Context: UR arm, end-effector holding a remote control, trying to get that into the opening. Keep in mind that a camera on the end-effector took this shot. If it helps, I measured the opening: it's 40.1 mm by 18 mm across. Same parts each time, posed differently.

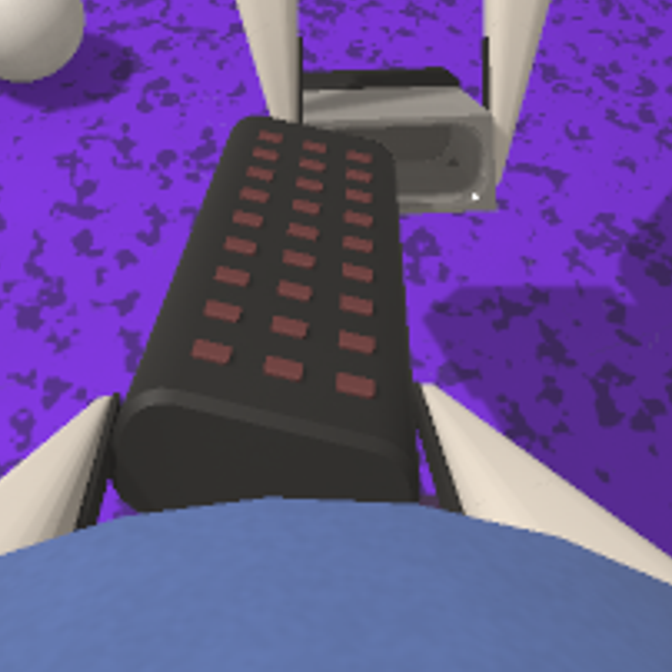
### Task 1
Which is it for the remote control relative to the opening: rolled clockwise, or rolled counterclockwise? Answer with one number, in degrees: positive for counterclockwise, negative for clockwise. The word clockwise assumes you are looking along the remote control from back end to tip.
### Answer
-13.8
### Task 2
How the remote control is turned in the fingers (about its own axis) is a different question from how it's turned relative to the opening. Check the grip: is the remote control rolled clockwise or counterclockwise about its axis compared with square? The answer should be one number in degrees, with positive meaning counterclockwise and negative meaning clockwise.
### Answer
-13.2
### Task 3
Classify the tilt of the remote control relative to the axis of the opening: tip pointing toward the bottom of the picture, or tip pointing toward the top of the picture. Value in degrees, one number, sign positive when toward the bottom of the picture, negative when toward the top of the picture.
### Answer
-6.9
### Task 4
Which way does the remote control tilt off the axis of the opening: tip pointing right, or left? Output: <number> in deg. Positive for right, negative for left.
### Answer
5.4
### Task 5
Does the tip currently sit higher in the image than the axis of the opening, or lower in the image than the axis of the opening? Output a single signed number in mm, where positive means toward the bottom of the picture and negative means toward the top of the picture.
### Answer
-2
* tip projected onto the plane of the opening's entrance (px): (309, 159)

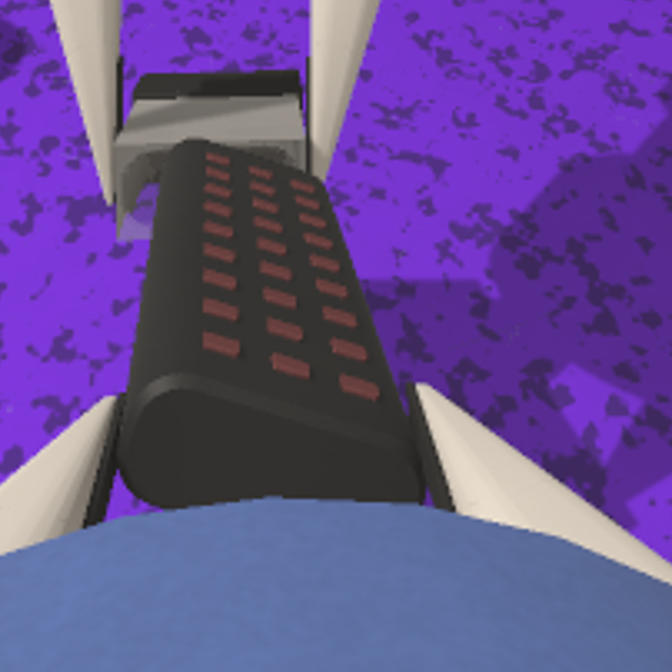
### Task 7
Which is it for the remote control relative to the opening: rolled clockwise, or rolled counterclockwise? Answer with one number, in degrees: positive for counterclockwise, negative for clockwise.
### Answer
-20.3
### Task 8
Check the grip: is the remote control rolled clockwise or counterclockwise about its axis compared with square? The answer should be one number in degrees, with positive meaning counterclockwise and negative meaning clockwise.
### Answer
-20.3
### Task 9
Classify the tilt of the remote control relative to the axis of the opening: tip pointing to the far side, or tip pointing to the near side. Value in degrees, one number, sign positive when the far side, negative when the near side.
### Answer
0.0
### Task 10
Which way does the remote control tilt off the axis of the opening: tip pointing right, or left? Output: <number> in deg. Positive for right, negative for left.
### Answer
-2.1
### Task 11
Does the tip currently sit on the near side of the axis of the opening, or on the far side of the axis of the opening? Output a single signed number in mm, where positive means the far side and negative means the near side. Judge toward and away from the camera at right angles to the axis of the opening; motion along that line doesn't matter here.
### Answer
-1
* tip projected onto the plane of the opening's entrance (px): (244, 188)

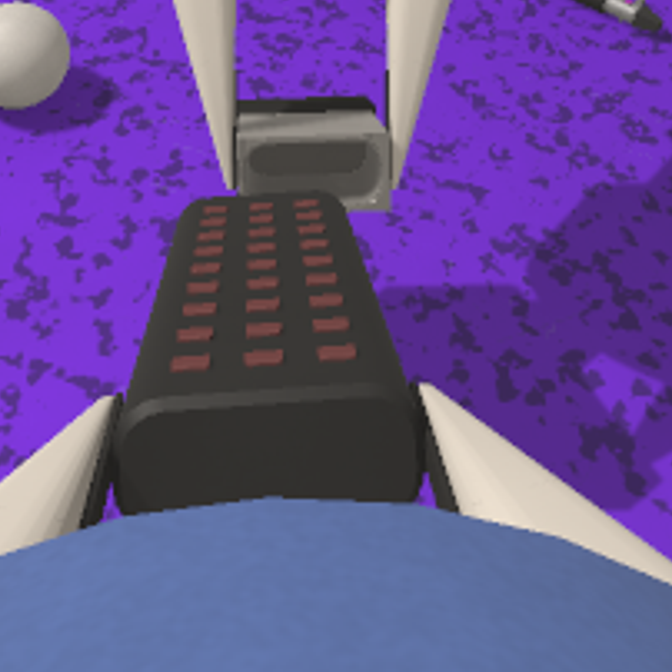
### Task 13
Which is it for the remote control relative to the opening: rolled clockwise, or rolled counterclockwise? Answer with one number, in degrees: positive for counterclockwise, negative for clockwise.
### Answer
1.7
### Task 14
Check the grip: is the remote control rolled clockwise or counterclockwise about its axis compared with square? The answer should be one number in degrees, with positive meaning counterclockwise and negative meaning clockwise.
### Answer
1.8
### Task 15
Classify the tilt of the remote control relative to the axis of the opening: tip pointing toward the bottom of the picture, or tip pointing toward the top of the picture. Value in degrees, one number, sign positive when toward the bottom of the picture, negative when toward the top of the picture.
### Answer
0.0
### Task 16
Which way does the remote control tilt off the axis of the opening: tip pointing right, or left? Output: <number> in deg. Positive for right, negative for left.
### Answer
0.0
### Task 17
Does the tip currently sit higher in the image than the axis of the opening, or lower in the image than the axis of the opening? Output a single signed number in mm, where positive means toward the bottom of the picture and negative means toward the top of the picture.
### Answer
0
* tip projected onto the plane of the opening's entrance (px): (261, 175)

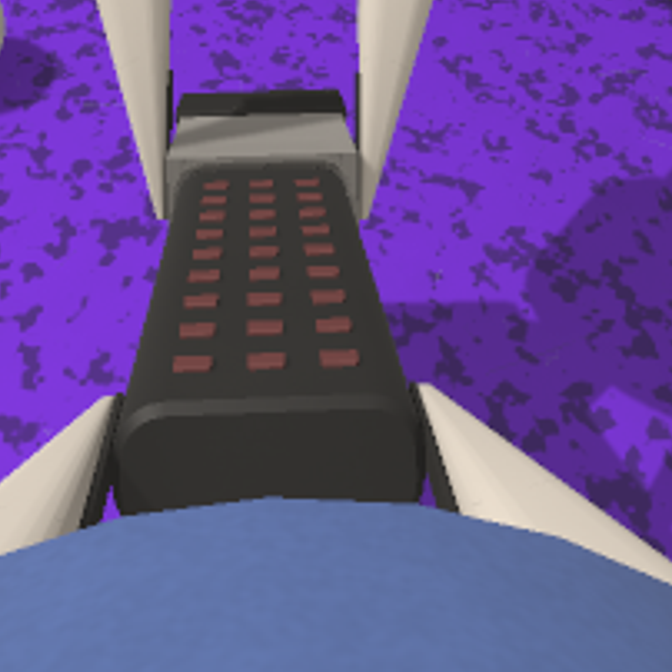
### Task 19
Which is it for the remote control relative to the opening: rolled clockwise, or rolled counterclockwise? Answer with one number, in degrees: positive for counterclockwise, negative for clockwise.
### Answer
0.0
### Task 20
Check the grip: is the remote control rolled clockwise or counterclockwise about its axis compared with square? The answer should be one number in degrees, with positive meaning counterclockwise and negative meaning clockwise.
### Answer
0.0
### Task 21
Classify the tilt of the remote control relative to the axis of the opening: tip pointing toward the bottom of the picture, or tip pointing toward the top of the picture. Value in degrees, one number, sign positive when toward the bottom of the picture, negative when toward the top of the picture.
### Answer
0.0
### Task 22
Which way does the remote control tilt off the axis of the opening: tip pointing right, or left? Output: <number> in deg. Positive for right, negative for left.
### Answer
0.0
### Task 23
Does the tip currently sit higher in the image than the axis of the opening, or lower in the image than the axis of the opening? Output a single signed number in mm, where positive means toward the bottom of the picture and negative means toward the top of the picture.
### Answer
0
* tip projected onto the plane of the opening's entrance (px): (262, 203)

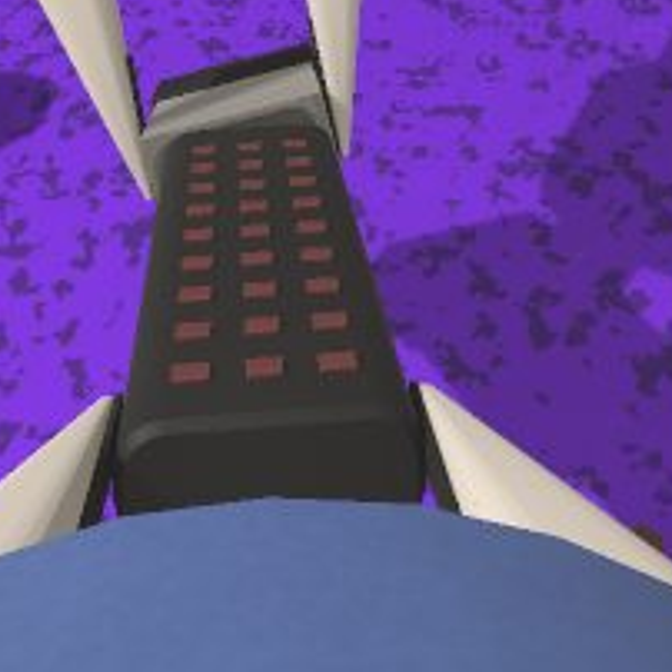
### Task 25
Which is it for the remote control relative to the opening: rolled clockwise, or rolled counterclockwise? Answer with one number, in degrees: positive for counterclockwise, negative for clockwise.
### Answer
-11.4
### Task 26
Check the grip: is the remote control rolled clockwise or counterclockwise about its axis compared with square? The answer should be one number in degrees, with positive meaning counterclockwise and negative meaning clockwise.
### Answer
1.6
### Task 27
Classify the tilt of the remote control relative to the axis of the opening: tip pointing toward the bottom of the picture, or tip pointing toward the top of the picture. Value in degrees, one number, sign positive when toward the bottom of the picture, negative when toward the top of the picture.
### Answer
-5.3
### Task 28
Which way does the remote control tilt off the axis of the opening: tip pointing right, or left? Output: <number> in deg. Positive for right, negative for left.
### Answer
-1.4
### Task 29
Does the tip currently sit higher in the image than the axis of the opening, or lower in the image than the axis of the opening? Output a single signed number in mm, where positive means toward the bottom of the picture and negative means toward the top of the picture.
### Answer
-1
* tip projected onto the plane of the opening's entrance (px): (250, 156)

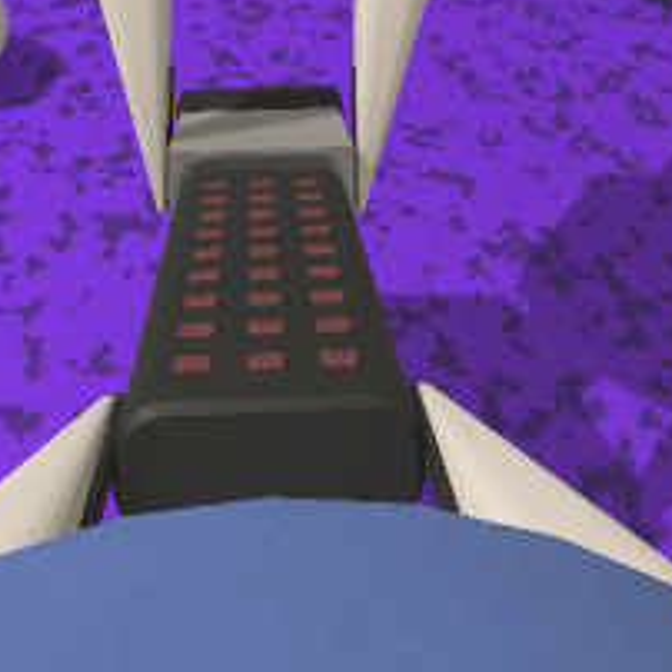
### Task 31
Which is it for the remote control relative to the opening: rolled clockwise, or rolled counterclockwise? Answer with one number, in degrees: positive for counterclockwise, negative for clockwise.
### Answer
0.0
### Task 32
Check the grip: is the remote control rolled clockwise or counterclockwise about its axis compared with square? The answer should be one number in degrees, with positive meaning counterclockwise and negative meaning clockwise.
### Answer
0.0
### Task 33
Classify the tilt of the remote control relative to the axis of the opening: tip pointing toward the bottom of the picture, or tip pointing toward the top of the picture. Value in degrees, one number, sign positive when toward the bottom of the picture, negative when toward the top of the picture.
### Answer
0.0
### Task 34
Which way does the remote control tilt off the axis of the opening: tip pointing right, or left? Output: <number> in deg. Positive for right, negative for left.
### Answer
0.0
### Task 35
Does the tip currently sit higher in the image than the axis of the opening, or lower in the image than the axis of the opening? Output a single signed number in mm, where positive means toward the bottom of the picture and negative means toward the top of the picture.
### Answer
0
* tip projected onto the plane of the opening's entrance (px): (261, 195)

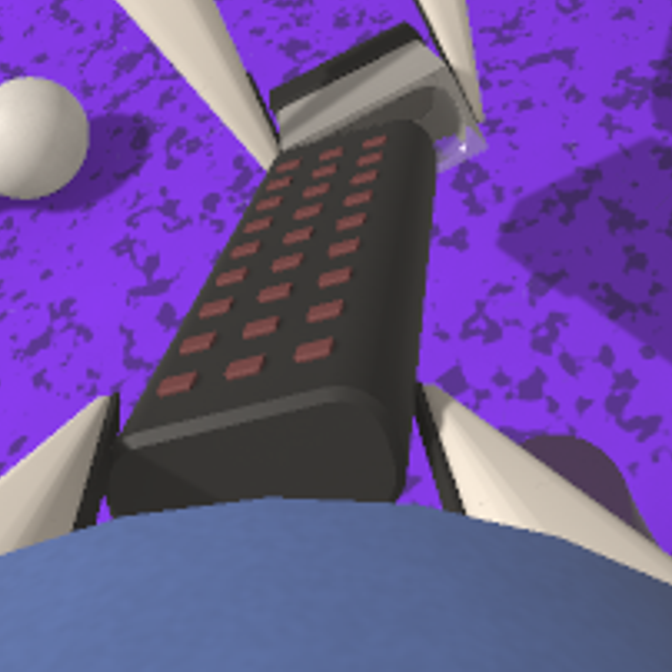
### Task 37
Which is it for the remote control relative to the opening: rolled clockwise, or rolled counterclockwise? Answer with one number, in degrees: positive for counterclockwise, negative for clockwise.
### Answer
-9.2
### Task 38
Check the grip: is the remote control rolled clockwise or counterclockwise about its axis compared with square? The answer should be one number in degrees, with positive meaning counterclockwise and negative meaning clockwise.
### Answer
16.8
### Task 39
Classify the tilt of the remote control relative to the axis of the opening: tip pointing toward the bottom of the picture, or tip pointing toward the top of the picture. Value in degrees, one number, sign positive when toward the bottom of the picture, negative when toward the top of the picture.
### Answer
-4.6
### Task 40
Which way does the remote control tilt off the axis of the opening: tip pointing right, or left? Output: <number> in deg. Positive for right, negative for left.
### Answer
10.8
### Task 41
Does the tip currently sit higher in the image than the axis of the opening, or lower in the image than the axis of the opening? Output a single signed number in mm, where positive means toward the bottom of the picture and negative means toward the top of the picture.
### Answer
3
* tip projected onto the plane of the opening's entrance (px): (349, 160)

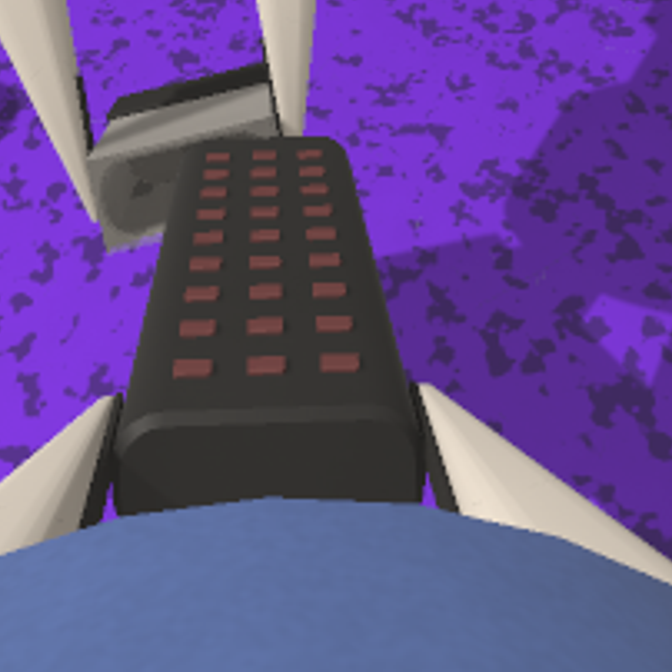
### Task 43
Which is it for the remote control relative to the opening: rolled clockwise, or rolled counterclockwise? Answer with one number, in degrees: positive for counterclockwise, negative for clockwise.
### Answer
-11.8
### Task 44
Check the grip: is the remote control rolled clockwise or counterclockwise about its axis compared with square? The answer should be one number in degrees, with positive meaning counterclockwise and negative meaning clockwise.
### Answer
0.0
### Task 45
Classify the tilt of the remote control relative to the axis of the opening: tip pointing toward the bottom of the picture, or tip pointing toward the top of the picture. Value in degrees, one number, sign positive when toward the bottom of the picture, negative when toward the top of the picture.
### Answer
-4.0
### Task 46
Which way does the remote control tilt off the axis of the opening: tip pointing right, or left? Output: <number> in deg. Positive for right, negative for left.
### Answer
0.3
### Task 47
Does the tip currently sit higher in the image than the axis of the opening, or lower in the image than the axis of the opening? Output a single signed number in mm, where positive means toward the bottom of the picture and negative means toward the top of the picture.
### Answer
-4
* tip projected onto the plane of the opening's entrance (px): (264, 169)
